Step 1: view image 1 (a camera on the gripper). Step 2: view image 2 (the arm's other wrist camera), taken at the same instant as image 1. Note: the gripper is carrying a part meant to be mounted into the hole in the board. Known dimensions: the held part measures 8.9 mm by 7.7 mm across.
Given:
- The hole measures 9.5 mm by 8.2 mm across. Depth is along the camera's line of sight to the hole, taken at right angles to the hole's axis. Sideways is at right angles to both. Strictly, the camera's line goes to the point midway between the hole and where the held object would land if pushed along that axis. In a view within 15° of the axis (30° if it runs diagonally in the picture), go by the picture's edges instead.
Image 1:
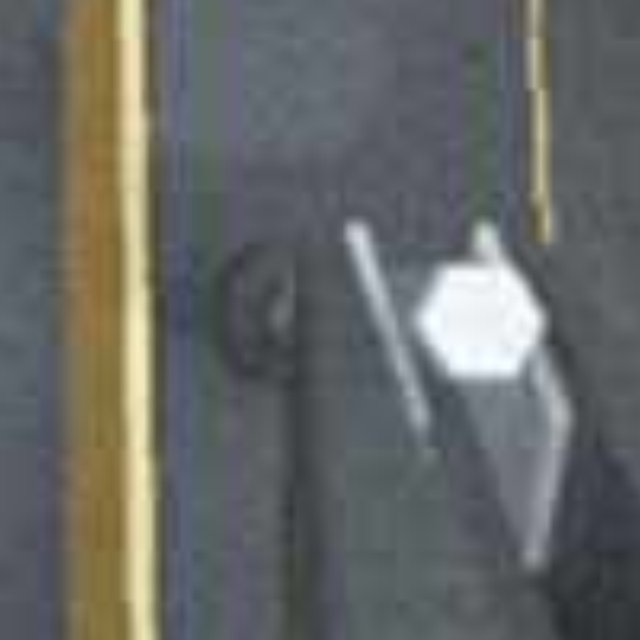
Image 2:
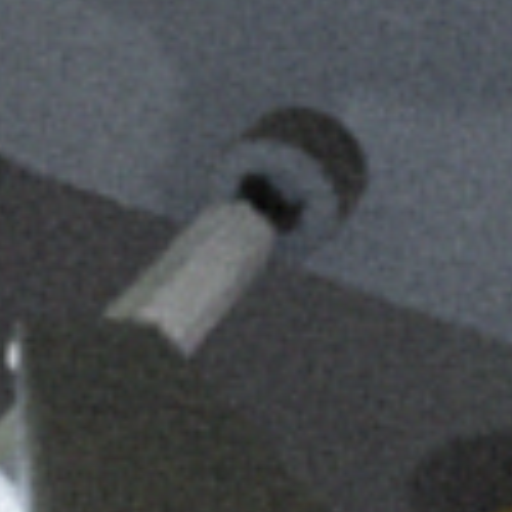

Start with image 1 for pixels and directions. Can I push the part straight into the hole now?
Yes. It's lined up and straight, so guide it straight in.
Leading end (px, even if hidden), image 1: (315, 316)
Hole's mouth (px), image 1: (300, 317)
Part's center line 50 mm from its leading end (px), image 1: (440, 320)
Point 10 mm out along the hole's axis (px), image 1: (318, 318)
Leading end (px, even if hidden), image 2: (239, 233)
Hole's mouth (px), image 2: (268, 202)
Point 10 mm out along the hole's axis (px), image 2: (238, 235)
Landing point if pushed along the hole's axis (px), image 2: (267, 202)
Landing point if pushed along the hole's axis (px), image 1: (298, 316)
